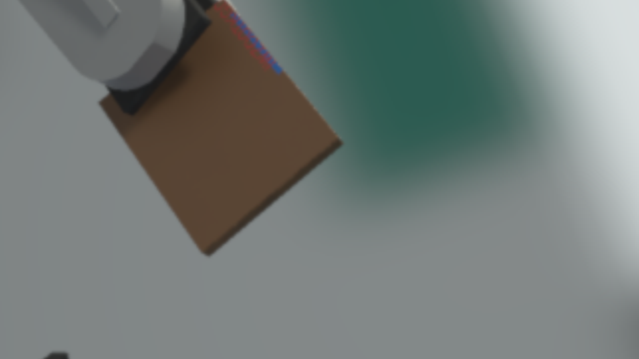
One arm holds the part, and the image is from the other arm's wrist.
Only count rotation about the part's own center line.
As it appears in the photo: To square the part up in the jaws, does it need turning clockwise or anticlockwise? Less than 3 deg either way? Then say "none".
anticlockwise
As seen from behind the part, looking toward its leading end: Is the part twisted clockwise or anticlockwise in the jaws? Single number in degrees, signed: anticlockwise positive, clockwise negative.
+14
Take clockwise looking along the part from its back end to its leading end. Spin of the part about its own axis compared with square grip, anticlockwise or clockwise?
anticlockwise
